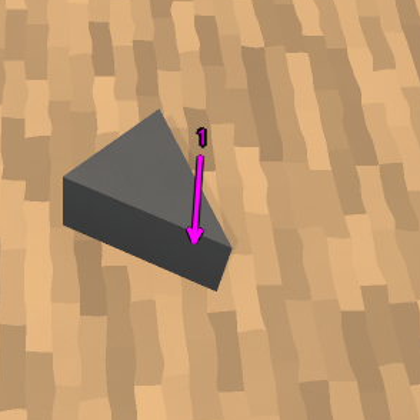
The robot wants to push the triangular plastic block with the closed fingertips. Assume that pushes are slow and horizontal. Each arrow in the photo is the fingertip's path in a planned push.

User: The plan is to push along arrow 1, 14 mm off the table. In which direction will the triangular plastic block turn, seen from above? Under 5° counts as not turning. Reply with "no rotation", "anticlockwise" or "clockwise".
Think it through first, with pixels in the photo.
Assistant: The push goes from (200, 157) to (194, 241).
In the photo, it goes mostly down.
The center of mass is at (146, 200).
The push's line passes right of the center of mass.
Pushing down, right of the center of mass, turns it clockwise.
Answer: clockwise
